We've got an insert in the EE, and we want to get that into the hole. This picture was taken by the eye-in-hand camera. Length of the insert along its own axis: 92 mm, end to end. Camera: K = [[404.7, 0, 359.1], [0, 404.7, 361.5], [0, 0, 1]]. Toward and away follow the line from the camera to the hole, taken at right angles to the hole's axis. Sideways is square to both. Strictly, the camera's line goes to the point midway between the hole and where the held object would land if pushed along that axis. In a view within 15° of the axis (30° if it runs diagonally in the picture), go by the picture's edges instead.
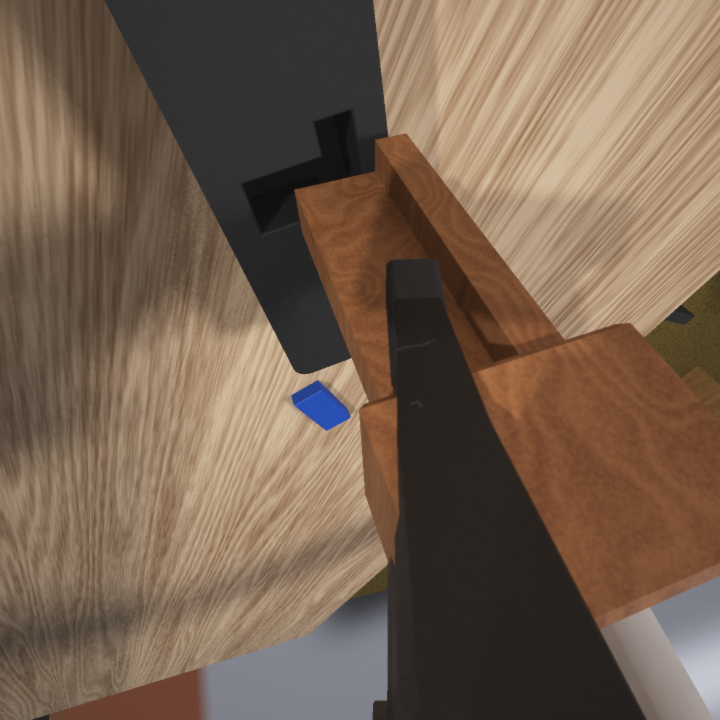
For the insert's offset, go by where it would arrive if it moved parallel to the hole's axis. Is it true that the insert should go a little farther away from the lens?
No
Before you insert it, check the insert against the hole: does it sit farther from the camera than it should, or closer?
Farther
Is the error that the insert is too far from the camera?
Yes
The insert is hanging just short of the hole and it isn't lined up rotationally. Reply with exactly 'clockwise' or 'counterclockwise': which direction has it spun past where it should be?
clockwise
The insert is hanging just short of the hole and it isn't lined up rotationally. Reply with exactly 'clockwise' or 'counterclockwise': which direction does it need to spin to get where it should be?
counterclockwise
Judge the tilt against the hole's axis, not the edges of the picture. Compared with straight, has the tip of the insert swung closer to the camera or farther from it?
closer
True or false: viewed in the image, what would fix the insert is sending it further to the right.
False
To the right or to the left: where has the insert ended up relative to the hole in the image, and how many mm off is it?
To the right, 8.2 mm
